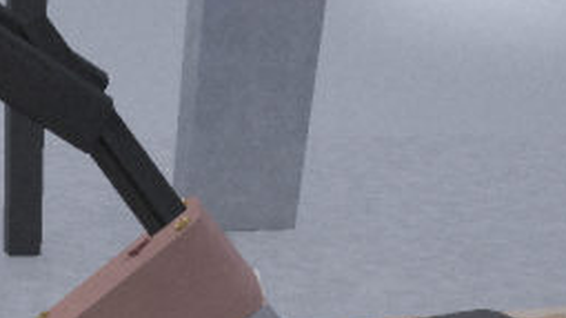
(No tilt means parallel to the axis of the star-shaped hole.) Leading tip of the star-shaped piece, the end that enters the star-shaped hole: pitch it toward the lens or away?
Away
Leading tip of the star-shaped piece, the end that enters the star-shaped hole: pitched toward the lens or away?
Toward the lens
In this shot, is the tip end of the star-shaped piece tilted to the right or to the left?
It's tilted to the left.
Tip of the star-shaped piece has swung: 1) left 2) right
1
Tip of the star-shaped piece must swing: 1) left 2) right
2
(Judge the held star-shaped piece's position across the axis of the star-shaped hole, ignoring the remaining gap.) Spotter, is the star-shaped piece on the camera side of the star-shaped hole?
Yes
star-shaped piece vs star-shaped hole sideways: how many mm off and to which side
11.6 mm, right
